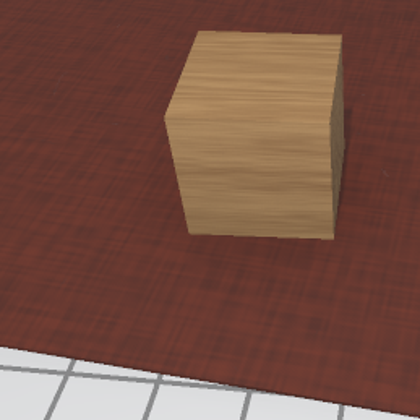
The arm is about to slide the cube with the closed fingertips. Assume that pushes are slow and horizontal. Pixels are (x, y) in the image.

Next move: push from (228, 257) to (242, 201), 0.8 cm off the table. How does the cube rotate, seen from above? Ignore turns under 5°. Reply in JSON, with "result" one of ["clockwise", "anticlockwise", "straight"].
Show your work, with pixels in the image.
In the image, it goes mostly up.
The center of mass is at (265, 134). Projected to the push's height, it's at (269, 171).
The push's line passes left of the center of mass.
Pushing up, left of the center of mass, turns it clockwise.
Answer: {"result": "clockwise"}
